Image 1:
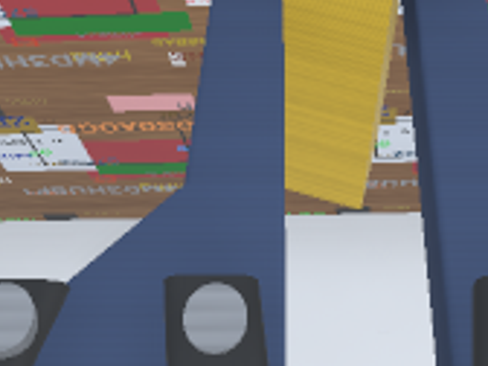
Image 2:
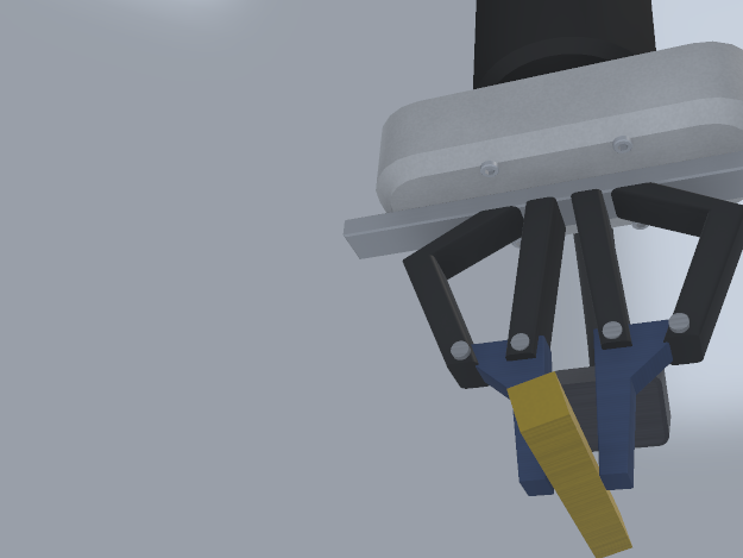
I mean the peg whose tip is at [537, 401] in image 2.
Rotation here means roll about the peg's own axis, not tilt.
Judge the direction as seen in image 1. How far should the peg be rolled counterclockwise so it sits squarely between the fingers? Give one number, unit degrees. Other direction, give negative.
16
